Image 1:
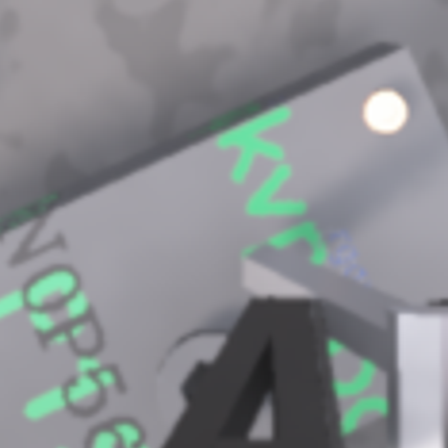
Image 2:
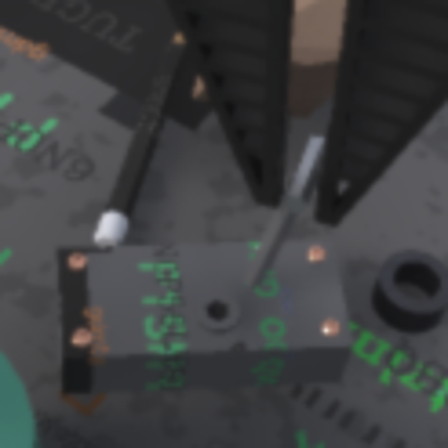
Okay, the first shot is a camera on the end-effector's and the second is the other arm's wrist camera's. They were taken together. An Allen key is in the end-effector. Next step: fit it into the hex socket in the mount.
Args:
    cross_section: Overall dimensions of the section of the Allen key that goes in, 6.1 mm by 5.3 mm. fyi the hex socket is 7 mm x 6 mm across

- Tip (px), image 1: (265, 270)
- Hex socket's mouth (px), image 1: (210, 390)
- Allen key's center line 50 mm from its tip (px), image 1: (411, 346)
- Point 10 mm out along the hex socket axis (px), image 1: (214, 418)
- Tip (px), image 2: (253, 280)
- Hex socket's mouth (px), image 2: (217, 310)
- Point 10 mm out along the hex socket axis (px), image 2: (221, 289)
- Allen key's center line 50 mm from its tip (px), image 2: (311, 162)
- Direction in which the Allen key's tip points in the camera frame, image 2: [-0.24, 0.52, 0.82]
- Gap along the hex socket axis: 1 mm
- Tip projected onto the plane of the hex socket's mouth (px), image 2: (252, 281)
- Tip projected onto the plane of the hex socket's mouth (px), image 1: (264, 269)
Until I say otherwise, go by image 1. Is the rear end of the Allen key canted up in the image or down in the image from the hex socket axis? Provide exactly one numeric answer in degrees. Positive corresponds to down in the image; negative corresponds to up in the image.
-4.2
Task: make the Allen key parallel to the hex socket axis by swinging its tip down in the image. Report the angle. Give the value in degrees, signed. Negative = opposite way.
-4.2
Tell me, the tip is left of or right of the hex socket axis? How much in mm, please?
Right, 6 mm
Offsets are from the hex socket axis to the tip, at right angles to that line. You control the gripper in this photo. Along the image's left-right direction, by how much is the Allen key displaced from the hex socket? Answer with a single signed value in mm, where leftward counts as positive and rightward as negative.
-6 mm
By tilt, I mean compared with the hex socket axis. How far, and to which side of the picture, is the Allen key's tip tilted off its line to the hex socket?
8.5° to the left
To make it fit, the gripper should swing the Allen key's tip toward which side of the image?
Right
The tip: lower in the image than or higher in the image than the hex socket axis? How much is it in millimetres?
Higher, 13 mm
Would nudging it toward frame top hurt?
Yes
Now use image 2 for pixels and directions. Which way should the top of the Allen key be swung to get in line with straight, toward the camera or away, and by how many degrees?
Toward the camera, 3.1°
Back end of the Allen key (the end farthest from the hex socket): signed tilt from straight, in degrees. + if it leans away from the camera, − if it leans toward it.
3.1°
